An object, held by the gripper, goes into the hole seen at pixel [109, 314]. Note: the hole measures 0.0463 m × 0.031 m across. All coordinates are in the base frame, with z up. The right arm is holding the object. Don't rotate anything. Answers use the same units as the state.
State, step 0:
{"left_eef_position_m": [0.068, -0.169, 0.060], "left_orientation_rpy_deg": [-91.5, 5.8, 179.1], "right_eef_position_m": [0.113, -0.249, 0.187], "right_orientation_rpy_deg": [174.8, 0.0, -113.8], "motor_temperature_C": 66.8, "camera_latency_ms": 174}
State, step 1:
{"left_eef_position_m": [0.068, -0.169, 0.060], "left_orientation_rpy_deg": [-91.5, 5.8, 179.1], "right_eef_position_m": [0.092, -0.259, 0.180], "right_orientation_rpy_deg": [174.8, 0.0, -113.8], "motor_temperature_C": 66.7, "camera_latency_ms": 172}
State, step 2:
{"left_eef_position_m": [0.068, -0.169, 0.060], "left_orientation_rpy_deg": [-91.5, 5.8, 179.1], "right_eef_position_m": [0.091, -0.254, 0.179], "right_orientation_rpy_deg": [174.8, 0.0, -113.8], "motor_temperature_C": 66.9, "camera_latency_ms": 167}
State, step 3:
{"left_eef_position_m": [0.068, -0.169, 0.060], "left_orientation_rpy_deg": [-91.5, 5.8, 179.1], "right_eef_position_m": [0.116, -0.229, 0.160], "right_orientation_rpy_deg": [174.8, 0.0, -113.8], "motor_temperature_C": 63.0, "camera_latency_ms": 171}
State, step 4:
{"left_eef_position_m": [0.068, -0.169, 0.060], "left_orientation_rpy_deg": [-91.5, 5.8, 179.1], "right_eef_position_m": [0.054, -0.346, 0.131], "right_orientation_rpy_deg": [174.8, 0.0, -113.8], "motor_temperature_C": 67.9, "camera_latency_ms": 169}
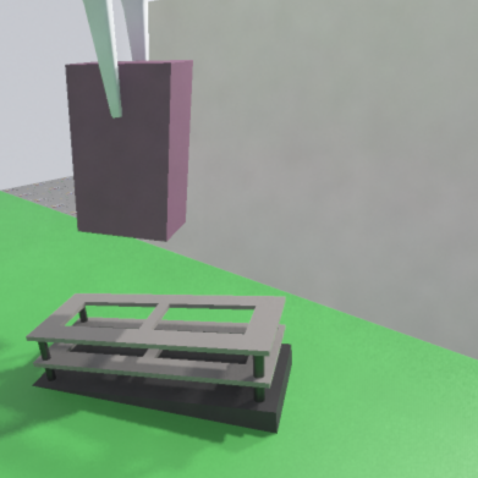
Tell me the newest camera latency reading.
169 ms

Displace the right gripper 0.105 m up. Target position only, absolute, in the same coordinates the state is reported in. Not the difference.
[0.054, -0.346, 0.236]

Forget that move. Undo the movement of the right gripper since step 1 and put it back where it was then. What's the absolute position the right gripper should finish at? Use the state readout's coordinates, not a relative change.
[0.092, -0.259, 0.180]
